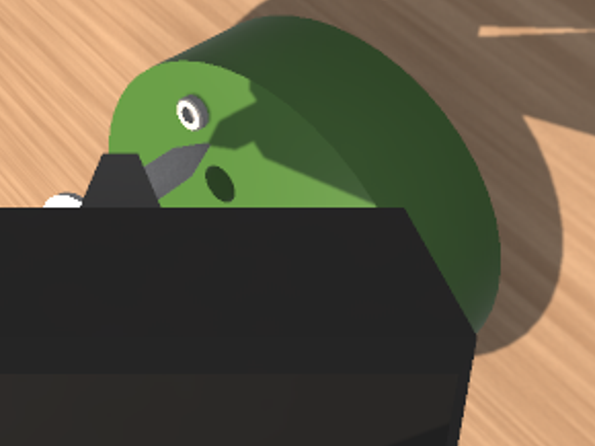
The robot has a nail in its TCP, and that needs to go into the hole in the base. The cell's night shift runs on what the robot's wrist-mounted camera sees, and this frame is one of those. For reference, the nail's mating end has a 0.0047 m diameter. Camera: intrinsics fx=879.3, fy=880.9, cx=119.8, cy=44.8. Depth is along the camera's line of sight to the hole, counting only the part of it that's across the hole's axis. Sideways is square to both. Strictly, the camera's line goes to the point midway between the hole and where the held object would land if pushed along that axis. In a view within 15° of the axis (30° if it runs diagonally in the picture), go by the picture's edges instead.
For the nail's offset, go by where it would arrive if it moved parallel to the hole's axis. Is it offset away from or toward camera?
Toward

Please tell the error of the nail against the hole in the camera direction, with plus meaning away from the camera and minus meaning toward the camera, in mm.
-2.9 mm

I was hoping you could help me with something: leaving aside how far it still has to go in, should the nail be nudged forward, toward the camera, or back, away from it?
back

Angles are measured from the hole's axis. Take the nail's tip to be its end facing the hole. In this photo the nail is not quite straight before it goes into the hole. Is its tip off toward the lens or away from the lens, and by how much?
Away from the lens, 13°

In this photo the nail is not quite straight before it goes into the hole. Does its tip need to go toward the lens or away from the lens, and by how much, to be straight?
Toward the lens, 13°

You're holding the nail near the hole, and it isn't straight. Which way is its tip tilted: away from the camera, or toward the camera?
away

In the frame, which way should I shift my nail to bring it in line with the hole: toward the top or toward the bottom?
bottom

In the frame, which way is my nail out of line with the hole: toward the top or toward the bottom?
top

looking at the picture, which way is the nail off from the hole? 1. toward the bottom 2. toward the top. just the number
2
